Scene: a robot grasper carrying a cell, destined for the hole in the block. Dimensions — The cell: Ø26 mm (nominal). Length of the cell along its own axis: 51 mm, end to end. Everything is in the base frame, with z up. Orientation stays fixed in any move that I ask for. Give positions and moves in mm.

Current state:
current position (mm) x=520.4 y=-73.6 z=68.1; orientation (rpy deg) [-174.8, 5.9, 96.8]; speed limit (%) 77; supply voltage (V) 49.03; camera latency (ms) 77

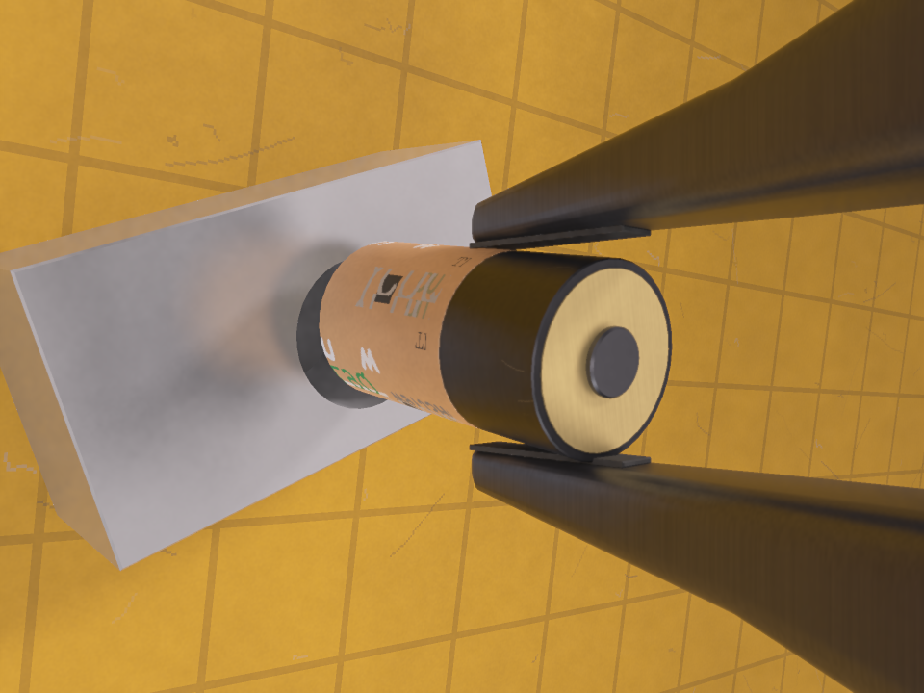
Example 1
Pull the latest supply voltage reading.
49.03 V

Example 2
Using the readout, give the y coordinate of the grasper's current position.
-73.6 mm

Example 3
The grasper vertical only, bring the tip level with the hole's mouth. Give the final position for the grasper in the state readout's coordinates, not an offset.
x=520.4 y=-73.6 z=59.9
